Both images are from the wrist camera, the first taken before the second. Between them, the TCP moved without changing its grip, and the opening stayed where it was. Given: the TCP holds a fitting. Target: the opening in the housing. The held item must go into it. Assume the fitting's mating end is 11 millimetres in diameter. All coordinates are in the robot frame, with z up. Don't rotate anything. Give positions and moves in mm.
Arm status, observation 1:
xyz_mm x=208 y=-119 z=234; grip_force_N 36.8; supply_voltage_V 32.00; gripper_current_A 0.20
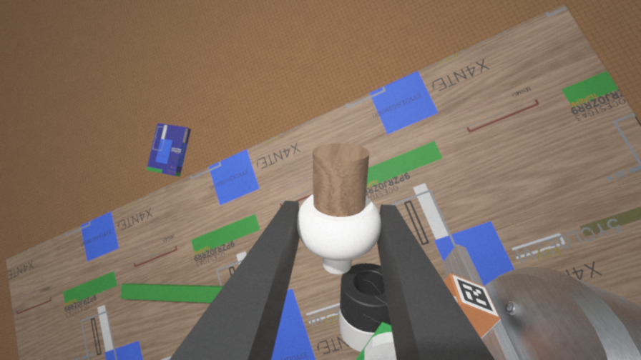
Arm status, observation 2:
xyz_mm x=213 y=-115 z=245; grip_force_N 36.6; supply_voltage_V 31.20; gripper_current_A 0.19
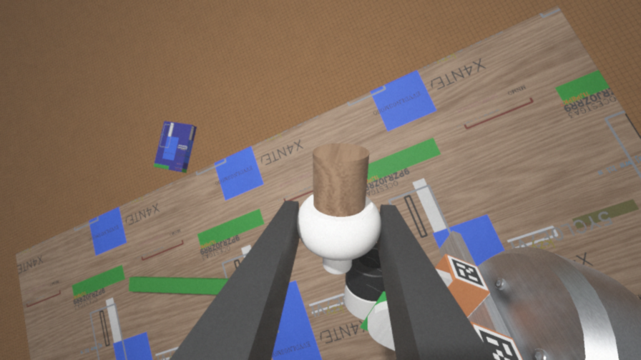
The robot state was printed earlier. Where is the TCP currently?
x=213 y=-115 z=245
